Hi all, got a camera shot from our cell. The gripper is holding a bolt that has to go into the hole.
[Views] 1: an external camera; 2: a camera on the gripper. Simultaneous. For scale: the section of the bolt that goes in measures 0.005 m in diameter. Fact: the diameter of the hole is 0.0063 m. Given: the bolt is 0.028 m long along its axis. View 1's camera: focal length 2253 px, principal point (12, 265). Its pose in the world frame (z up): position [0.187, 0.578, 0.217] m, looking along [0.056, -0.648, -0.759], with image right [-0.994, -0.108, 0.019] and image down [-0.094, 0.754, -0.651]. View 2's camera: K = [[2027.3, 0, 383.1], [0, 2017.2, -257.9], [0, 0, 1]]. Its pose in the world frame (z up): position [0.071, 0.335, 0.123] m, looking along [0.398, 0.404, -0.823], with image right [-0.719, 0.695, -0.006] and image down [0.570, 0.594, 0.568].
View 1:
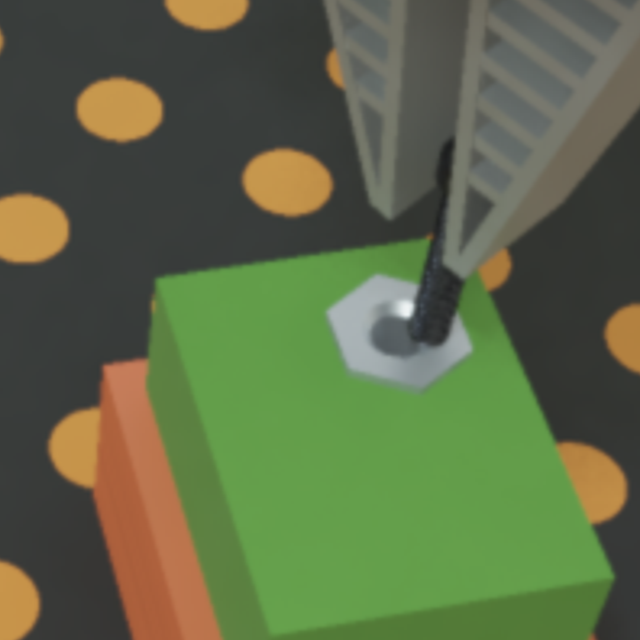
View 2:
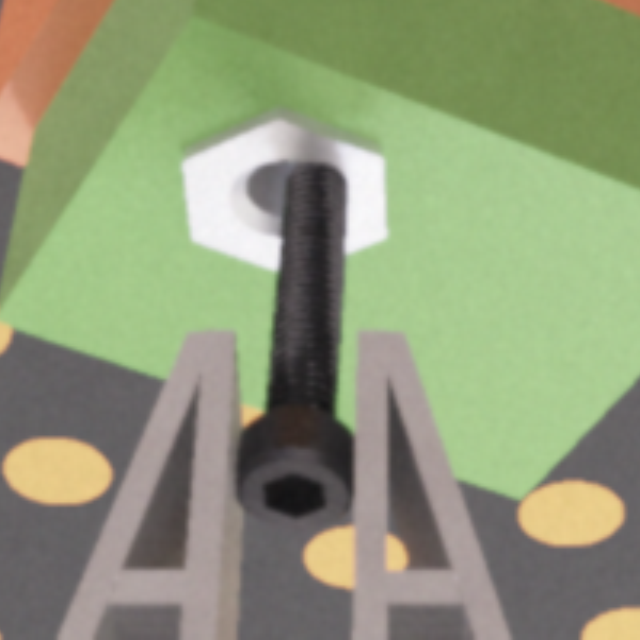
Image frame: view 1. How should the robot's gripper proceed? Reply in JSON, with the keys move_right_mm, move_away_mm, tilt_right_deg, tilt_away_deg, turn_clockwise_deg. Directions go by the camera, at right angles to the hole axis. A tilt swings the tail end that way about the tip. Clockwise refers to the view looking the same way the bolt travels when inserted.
{"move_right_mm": -3.2, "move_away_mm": -0.4, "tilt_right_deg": -1, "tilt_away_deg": -4, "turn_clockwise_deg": 0}
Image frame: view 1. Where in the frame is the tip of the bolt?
(427, 332)
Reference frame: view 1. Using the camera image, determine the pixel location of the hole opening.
(399, 329)
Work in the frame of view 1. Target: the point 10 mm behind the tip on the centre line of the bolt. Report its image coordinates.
(445, 272)
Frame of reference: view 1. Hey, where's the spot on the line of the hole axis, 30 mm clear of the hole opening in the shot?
(442, 148)
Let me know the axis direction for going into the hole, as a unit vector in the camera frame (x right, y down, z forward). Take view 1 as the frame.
[-0.02, 0.65, 0.76]
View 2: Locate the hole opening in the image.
(285, 200)
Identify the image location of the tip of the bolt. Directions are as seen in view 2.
(317, 184)
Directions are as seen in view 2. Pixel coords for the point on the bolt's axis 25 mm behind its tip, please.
(297, 456)
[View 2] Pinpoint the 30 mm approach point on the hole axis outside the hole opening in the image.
(263, 556)
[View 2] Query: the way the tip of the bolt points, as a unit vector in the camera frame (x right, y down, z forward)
[0.02, -0.51, 0.86]
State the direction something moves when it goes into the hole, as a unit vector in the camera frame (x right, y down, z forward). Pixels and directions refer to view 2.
[0.01, -0.57, 0.82]
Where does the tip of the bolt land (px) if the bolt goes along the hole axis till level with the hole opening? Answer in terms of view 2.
(318, 181)
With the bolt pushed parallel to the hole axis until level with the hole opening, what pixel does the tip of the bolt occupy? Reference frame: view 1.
(427, 334)
